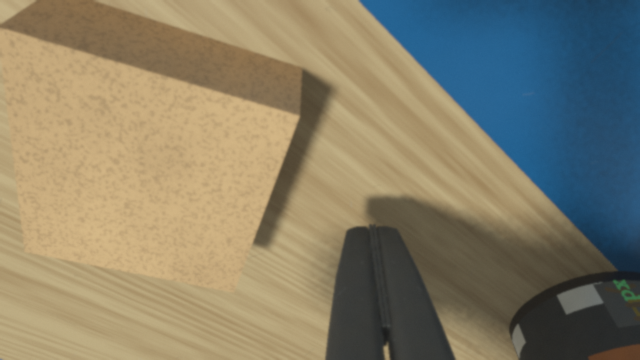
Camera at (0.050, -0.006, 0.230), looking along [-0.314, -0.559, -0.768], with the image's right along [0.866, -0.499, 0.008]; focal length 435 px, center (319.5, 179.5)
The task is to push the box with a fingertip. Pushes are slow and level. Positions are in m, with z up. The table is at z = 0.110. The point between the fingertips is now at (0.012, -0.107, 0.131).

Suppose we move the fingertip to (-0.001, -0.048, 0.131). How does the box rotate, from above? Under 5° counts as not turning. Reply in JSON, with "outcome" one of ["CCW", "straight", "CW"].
{"outcome": "CCW"}
